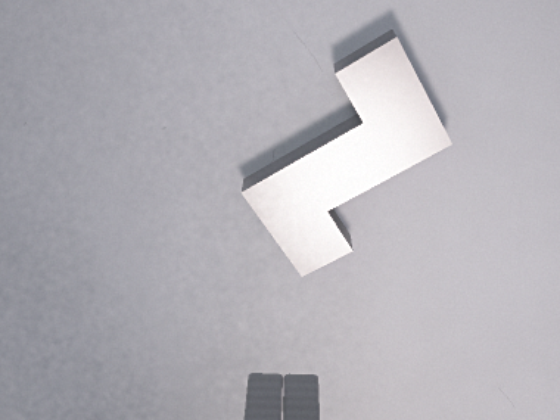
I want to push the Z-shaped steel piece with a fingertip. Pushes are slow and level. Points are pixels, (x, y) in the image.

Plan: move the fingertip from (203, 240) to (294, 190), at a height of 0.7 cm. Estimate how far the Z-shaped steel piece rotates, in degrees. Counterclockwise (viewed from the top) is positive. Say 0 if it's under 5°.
0
